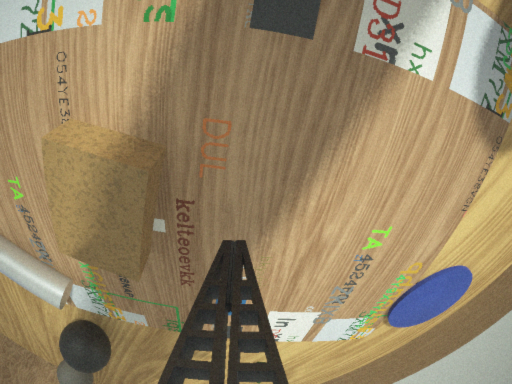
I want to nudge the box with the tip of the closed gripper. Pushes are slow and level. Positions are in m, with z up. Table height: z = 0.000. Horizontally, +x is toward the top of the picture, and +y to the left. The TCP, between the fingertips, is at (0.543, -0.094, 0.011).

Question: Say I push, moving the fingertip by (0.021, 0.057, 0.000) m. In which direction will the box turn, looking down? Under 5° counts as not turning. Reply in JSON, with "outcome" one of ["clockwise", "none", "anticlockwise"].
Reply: {"outcome": "none"}
